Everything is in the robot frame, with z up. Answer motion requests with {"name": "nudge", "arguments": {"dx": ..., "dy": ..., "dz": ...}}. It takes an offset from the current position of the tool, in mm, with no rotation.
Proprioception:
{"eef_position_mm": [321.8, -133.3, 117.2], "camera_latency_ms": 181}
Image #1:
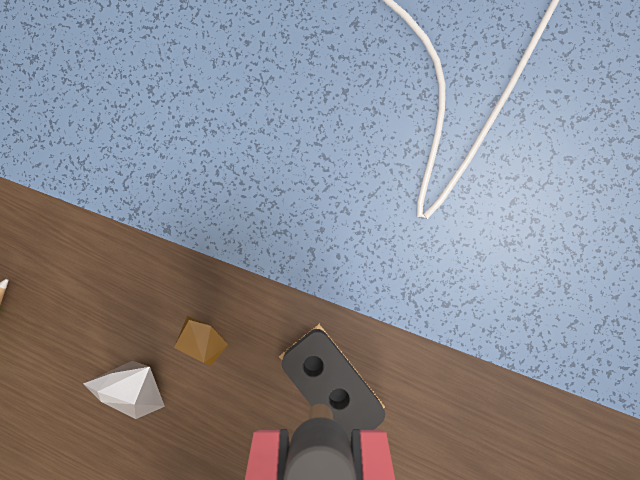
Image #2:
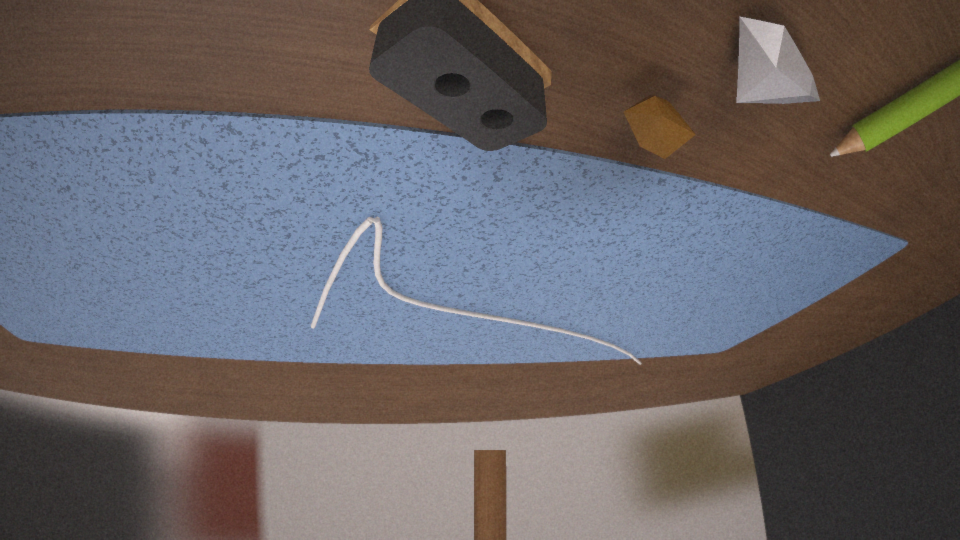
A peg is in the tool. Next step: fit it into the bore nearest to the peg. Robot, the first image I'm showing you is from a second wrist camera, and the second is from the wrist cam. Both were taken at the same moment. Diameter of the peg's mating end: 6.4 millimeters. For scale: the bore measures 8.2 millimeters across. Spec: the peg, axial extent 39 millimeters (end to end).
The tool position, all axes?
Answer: [321.8, -133.3, 117.2]
